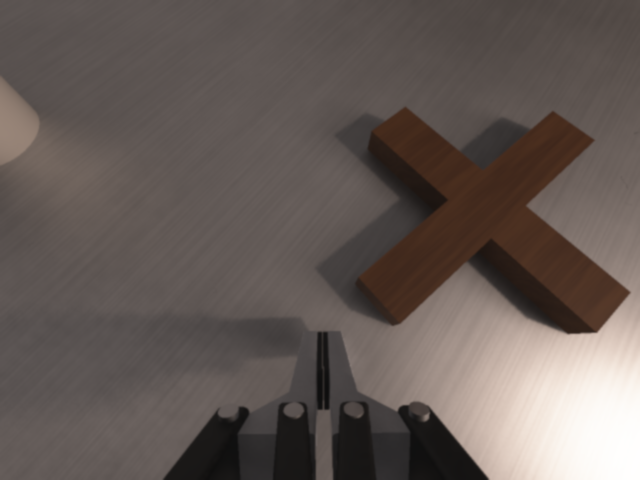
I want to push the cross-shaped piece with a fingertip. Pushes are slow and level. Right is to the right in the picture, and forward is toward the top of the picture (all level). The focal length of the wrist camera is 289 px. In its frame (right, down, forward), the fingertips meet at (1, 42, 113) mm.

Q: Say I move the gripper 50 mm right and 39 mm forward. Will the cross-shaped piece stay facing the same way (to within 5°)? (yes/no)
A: yes

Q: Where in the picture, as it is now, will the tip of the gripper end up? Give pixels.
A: (436, 251)

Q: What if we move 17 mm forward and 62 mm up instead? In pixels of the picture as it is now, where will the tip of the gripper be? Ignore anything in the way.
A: (322, 260)

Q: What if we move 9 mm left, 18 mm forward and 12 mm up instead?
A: (298, 295)
